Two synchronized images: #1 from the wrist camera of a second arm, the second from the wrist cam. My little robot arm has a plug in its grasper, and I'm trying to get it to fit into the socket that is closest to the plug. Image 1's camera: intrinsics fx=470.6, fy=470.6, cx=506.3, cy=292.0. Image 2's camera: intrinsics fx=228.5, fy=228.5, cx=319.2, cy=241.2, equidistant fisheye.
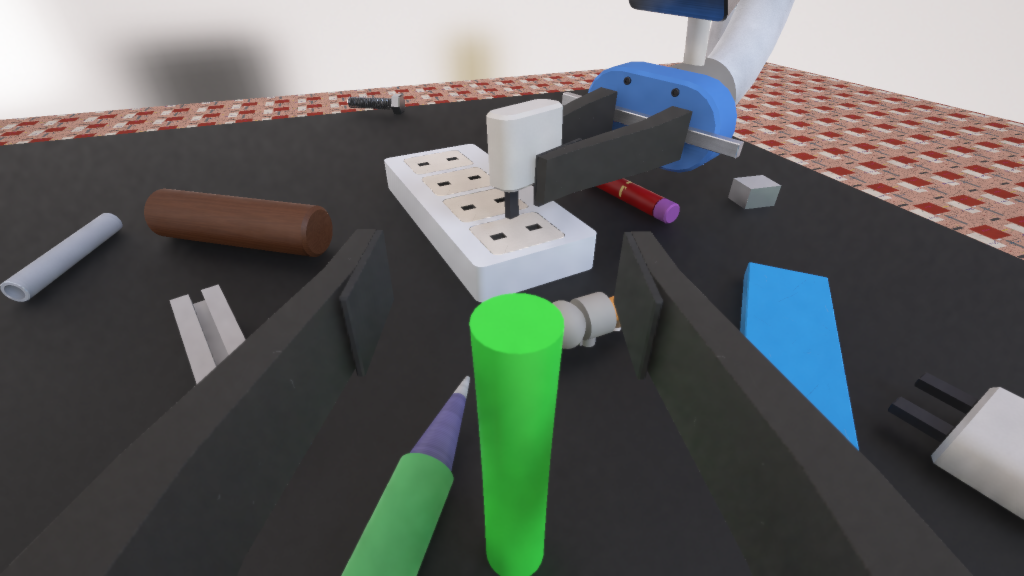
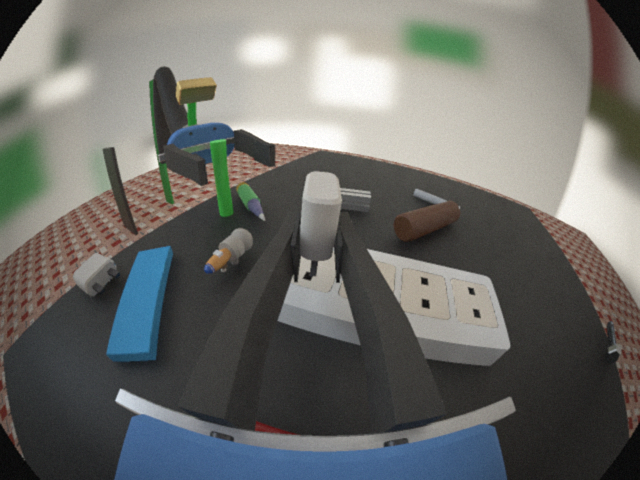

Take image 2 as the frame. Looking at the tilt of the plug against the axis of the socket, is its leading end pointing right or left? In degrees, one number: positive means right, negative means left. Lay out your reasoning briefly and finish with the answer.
Leading end at (313, 261)
50 mm back along its center line: (322, 189)
If it were straight, that would be at (317, 188)
The difference has a component of 5.0 px right
At about 1.89 px/mm, that's 5.0 / 1.89 = 2.6 mm
Its top leans asin(2.6 / 50) = 3° that way, so its leading end points left
So: -3

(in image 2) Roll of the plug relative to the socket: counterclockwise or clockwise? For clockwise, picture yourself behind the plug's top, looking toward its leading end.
counterclockwise

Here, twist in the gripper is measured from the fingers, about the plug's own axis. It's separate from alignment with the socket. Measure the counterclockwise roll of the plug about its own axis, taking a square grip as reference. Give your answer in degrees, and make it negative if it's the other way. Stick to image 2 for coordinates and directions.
0

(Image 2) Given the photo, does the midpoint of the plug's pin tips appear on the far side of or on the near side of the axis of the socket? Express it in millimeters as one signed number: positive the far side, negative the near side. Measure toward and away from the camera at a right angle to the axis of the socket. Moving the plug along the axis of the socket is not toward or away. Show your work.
Image 2: leading end at (313, 261), socket at (313, 265)
Image 1: leading end at (526, 210), socket at (516, 231)
Let g be the gap along the axis, d the offset away from image 2's camera, and s the offset to the right in image 2
s ≈ -0.3 mm
In image 2 it looks 2.7 mm out along the axis: 0.76 g + 0.65 d = 2.7
In image 1 it looks 11.2 mm out along the axis: 0.88 g - 0.35 d + 0.33 s = 11.2
Solving: g = 9.9 mm, d = -7.4 mm
So: -7.4
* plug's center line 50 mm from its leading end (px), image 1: (525, 114)
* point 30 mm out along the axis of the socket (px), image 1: (516, 179)
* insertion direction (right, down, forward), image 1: [0.01, 0.81, 0.59]
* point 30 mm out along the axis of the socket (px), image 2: (315, 229)
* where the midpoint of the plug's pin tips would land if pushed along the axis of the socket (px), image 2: (313, 273)
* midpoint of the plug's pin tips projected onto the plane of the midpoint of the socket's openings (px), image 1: (526, 227)

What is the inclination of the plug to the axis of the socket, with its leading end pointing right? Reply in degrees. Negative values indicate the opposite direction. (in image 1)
1
